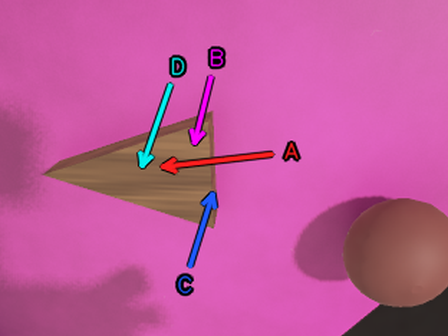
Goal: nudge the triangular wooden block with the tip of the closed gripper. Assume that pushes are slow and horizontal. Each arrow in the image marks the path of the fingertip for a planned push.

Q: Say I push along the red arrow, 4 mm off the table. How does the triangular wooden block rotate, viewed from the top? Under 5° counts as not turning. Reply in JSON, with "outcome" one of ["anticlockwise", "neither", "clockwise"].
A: {"outcome": "neither"}

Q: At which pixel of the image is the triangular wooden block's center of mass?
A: (159, 171)

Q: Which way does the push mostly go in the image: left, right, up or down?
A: left

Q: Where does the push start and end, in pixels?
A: From (271, 154) to (163, 166)
